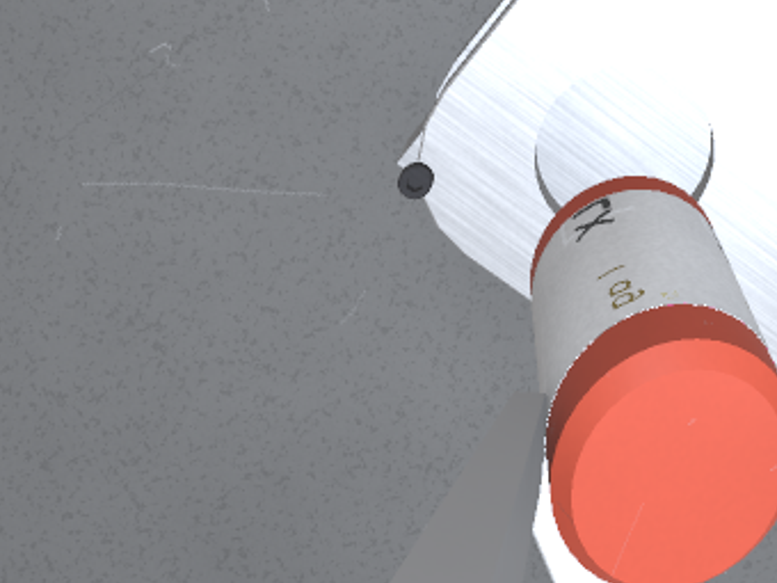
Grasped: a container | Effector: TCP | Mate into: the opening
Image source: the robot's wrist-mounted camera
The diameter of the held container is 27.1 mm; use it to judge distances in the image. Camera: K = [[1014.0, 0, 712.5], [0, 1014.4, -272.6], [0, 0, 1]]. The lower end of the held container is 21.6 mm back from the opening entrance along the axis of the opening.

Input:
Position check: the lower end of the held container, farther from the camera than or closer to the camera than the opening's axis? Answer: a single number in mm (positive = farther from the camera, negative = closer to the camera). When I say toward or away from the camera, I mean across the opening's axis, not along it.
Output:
6.3
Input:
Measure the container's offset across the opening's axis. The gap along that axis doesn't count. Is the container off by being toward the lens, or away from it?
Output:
Away from the lens, 6.3 mm.
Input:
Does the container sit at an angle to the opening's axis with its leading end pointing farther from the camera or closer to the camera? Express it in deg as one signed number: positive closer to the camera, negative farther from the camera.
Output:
1
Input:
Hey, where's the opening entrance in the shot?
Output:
(625, 154)
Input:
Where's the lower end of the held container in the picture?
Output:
(623, 262)
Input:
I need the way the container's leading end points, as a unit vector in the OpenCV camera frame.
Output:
[-0.23, -0.02, 0.97]
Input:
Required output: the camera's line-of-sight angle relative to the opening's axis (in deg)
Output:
24
